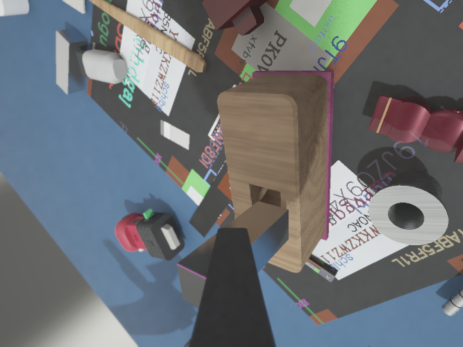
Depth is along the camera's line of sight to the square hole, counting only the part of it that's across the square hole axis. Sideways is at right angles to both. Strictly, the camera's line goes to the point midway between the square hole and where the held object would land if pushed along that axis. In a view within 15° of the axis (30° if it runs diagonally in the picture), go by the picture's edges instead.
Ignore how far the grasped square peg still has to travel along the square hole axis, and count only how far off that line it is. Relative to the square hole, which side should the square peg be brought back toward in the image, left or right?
Left

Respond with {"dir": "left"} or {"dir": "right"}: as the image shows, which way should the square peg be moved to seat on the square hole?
{"dir": "left"}

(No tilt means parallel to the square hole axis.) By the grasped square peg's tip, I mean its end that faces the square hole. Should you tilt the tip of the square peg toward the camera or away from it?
toward

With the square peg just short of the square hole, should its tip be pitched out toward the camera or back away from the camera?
Out toward the camera

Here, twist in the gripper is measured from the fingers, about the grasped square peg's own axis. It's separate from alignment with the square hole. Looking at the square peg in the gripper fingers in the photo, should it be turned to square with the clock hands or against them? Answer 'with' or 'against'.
with

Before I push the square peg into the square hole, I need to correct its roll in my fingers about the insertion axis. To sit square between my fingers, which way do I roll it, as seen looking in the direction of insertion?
Clockwise

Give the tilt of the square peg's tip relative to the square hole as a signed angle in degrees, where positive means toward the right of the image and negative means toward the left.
+4°

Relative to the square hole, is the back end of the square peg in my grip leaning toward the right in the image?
No

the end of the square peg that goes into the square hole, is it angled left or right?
right

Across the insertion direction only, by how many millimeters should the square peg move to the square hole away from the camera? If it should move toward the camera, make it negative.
+7.0 mm
